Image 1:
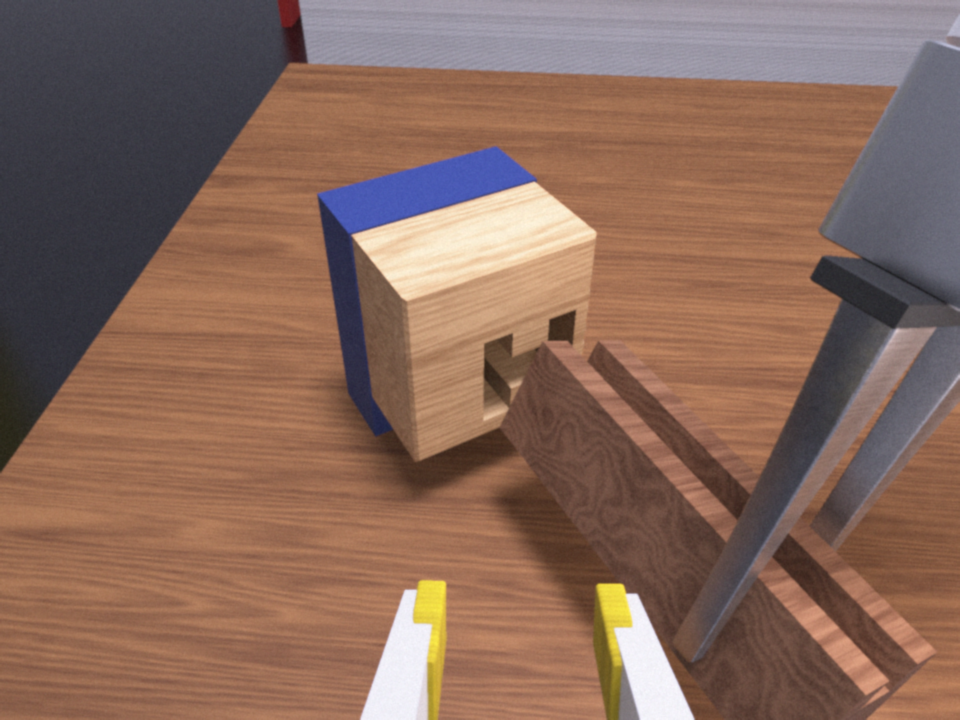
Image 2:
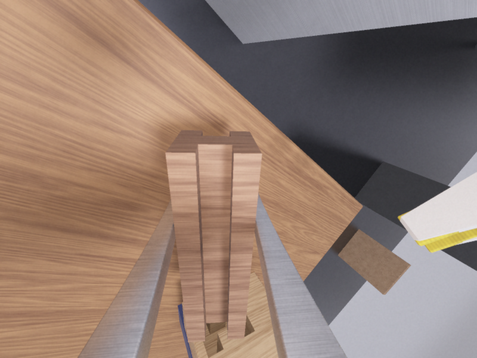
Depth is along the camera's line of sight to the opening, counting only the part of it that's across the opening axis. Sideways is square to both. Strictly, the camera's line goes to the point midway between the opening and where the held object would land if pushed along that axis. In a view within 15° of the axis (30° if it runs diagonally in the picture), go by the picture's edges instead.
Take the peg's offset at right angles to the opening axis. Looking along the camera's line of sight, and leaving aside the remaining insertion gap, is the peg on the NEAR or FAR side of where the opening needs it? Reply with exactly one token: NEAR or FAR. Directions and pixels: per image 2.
NEAR
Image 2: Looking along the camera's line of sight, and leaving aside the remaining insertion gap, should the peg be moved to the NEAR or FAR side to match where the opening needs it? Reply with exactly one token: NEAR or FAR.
FAR
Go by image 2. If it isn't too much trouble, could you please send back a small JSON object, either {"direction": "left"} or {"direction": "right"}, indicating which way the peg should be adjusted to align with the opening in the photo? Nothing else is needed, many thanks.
{"direction": "right"}
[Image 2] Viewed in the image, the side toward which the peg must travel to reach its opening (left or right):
Right
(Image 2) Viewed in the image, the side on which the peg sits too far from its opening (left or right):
Left
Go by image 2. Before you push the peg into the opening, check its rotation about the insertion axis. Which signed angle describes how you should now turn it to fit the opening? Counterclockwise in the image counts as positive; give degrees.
+23°
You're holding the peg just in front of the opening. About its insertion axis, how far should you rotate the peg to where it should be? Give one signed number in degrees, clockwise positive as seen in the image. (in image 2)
-23°
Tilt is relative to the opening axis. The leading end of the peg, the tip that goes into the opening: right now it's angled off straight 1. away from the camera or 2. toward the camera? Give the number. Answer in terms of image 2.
2
